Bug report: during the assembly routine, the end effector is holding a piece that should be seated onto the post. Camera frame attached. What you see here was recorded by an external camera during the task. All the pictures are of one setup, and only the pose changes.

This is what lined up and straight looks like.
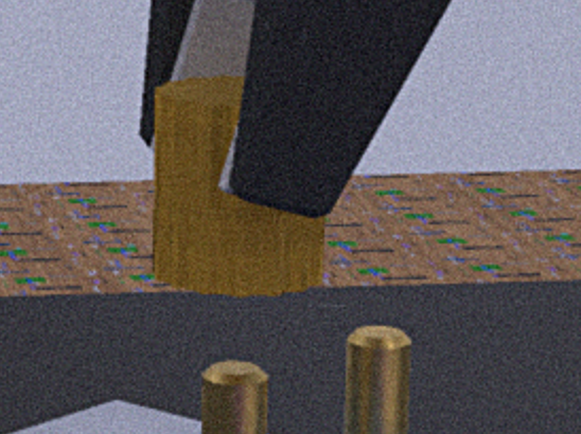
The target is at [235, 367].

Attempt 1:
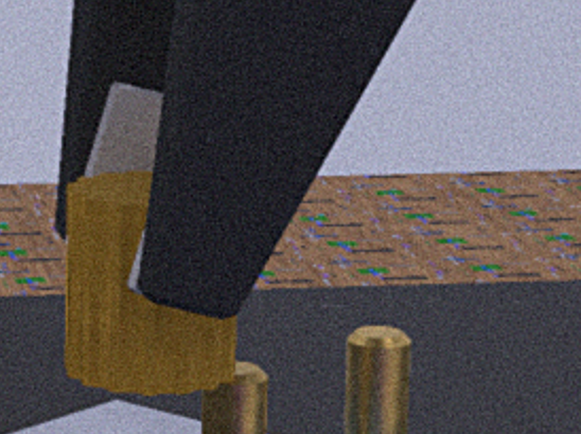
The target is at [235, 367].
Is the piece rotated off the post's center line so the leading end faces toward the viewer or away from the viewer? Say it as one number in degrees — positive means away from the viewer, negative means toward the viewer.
0
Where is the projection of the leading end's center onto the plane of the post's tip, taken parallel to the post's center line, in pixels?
[149, 372]
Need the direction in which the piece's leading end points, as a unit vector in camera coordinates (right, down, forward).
[0.01, 0.98, 0.21]

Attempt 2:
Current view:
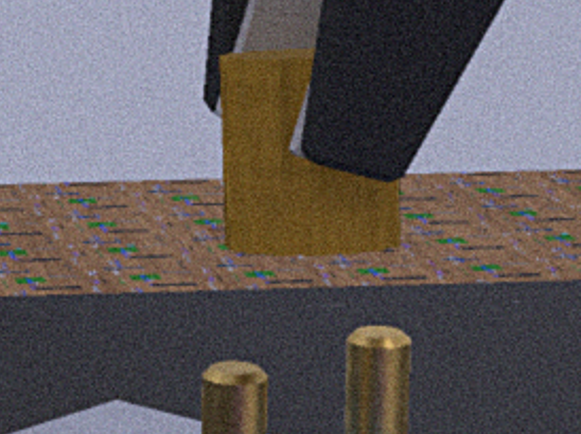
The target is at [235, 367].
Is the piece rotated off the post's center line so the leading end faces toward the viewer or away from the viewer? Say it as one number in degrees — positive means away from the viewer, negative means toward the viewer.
-6
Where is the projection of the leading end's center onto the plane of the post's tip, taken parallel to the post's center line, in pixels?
[308, 383]
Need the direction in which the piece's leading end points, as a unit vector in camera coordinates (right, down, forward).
[0.04, 1.00, 0.09]

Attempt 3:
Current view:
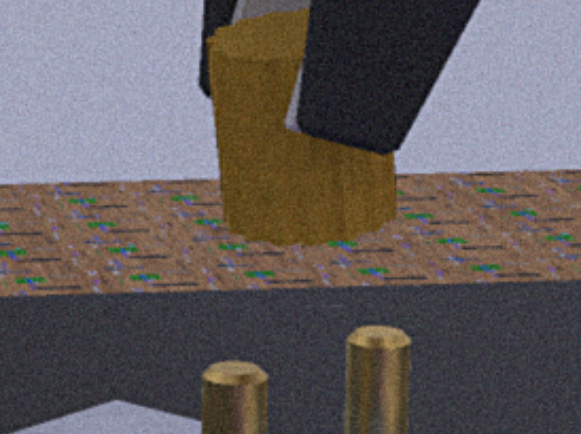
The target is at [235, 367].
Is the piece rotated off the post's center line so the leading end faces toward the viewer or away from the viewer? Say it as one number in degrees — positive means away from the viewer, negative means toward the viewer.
7
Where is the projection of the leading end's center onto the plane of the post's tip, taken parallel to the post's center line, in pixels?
[306, 376]
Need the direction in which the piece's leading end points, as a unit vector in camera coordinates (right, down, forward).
[0.14, 0.94, 0.30]

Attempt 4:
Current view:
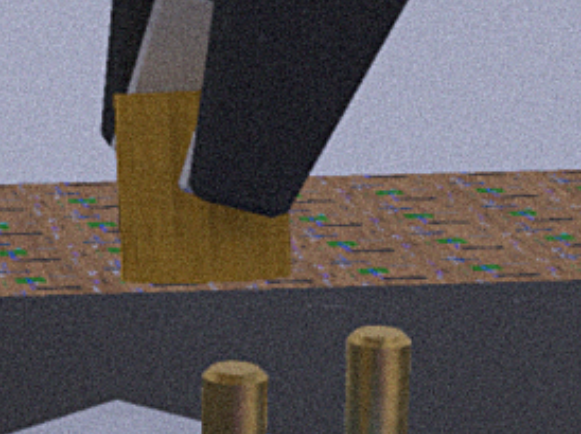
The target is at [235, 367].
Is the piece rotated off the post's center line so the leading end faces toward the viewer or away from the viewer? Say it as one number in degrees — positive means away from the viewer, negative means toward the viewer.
-11
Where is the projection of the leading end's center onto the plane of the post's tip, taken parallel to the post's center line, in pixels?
[204, 365]
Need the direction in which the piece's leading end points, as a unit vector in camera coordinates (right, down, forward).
[0.04, 1.00, 0.01]

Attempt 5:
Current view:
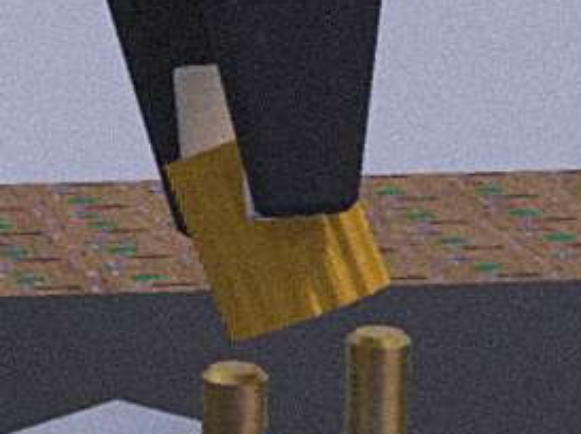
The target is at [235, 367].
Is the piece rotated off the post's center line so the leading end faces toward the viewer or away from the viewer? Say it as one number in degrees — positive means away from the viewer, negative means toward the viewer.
-10
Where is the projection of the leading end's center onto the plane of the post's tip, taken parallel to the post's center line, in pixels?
[309, 365]
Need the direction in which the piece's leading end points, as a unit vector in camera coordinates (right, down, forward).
[0.36, 0.93, -0.04]

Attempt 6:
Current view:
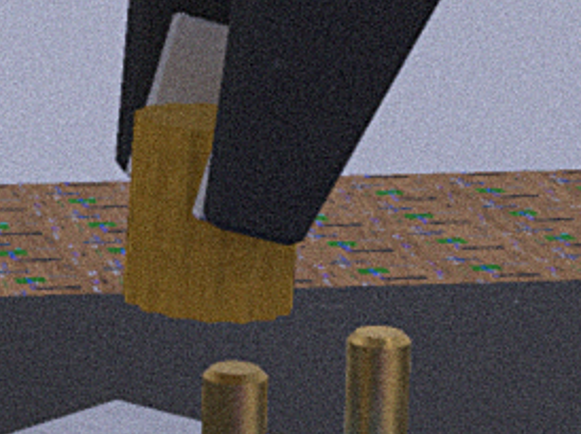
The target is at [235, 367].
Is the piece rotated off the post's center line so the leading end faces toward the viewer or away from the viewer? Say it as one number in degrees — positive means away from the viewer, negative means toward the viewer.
-1
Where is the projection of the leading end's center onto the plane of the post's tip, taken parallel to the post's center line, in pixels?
[205, 367]
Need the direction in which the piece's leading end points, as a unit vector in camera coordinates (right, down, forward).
[-0.05, 0.98, 0.19]
